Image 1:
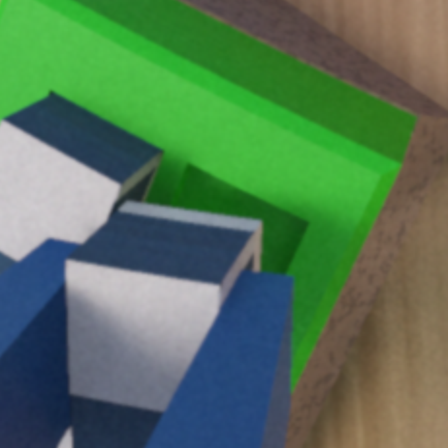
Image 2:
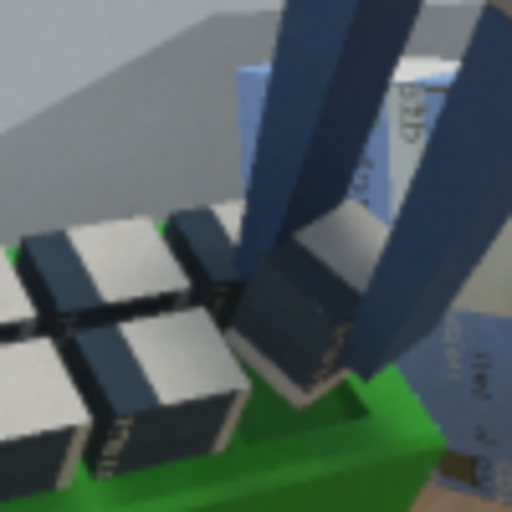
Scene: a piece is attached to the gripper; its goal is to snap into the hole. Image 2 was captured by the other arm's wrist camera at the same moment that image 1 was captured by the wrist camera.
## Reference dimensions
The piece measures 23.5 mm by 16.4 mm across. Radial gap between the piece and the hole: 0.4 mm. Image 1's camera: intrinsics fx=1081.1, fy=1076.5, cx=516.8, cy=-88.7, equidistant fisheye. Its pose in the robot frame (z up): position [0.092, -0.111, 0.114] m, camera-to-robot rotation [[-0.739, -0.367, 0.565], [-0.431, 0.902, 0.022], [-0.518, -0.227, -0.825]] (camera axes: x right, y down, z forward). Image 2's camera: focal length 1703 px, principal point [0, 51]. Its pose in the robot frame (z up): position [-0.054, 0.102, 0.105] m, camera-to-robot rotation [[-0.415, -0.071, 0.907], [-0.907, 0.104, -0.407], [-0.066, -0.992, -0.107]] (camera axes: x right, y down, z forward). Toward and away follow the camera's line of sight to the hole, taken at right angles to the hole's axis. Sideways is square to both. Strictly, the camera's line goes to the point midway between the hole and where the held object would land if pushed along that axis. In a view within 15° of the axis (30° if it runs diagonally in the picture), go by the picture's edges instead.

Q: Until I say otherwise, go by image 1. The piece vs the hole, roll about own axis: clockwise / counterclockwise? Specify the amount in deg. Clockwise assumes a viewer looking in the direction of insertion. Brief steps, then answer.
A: Across its leading end, its midline runs from [127, 291] to [258, 312]
Matched to the hole, that would run from [130, 271] to [253, 332]
So it's rolled about 20° counterclockwise
Answer: Counterclockwise, 20°

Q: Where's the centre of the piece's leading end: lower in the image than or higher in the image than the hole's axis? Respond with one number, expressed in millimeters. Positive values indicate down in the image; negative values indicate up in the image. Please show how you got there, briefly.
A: Leading end at [191, 302], hole at [213, 271]
Gap along the axis ≈ 11.3 mm
Pushed straight in, it lands at [214, 269]
Its miss has a component of 1.7 px up in the image
Scale that way ≈ 7.13 px/mm
Offset = 1.7 / 7.13 = 0.2 mm
Answer: -0.2

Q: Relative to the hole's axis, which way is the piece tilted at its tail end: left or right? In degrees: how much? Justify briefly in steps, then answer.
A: Leading end at [191, 302]
20 mm back along its center line: [142, 373]
If it were straight, that would be at [141, 373]
The difference has a component of 0.5 px right
At about 9.18 px/mm, that's 0.5 / 9.18 = 0.1 mm
Its tail end leans asin(0.1 / 20) = 0° that way
Answer: 0°

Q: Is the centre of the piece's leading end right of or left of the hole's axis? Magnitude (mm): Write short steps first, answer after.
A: Leading end at [191, 302], hole at [213, 271]
Gap along the axis ≈ 11.3 mm
Pushed straight in, it lands at [214, 269]
Its miss has a component of 0.7 px right
Scale that way ≈ 7.44 px/mm
Offset = 0.7 / 7.44 = 0.1 mm
Answer: Right, 0.1 mm

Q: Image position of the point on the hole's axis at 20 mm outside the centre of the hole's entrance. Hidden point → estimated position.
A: [171, 332]

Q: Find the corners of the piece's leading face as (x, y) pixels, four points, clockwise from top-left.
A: [128, 200], [262, 220], [255, 397], [127, 375]

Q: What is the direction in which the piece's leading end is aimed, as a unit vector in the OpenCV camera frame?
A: [-0.02, -0.04, 1.00]

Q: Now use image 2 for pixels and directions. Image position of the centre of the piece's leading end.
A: [306, 344]

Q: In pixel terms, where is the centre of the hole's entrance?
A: [284, 389]

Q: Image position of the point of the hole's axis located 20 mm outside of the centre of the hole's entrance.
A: [322, 308]

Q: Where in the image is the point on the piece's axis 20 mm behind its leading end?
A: [346, 260]

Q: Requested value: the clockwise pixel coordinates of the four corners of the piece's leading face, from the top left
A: [222, 341], [313, 282], [388, 346], [298, 411]

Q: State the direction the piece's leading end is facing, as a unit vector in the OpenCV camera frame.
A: [-0.19, 0.75, 0.63]

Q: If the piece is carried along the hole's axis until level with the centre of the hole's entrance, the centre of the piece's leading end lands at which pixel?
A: [285, 388]
